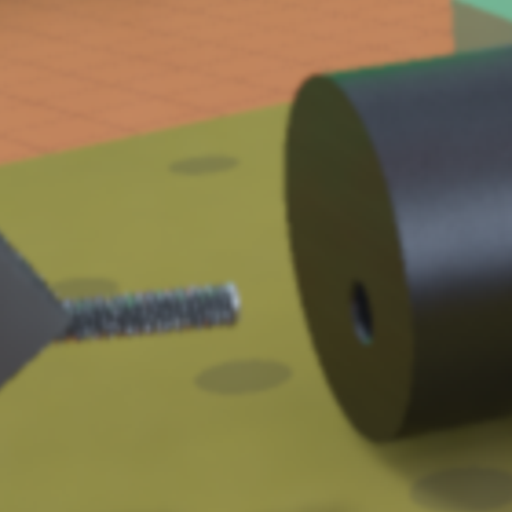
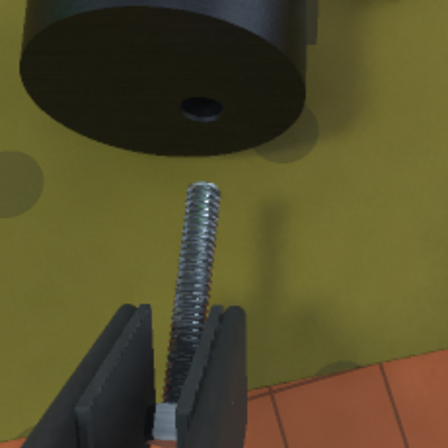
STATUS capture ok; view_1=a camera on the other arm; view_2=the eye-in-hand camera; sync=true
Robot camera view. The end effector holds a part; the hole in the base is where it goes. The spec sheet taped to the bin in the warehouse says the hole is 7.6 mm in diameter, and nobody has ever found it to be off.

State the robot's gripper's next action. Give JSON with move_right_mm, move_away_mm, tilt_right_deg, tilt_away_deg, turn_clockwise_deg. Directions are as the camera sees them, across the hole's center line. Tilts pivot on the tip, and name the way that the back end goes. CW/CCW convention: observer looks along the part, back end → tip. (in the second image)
{"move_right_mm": -1.2, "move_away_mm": 4.8, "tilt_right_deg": 4, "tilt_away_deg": 3, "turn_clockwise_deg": 0}
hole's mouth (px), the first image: (361, 311)
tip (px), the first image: (234, 305)
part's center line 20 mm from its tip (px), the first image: (77, 320)
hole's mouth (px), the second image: (201, 109)
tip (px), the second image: (204, 189)
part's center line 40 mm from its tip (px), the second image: (177, 419)
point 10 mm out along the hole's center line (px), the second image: (199, 160)
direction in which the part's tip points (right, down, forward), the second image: [0.07, -0.95, 0.31]
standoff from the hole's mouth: 17.6 mm
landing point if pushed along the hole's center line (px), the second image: (209, 96)
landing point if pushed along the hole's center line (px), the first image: (363, 281)
